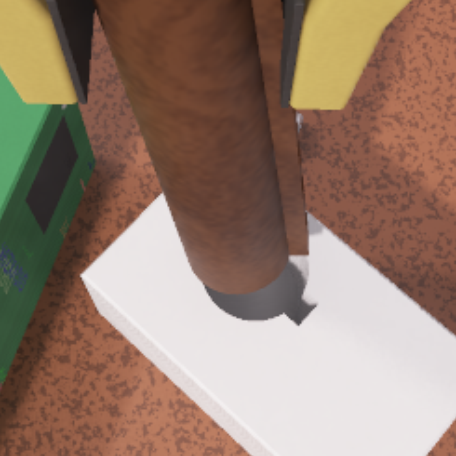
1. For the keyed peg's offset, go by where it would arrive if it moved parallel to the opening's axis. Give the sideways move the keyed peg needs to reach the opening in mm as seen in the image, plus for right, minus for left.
+3 mm
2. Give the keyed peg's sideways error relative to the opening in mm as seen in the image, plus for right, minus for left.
-3 mm
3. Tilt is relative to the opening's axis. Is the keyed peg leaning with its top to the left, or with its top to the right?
Top to the left
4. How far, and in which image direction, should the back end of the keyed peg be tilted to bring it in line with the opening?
8° to the right
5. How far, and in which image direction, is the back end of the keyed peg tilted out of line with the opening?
8° to the left
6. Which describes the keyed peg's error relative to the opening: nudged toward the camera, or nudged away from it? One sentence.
It's nudged away from the camera.
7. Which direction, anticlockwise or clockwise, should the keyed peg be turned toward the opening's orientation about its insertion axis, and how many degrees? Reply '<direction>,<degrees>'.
clockwise,41
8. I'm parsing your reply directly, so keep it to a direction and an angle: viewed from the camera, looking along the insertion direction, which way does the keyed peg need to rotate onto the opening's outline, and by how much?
clockwise 41°
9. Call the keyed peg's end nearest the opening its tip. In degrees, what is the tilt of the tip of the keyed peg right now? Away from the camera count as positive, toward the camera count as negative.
-8°
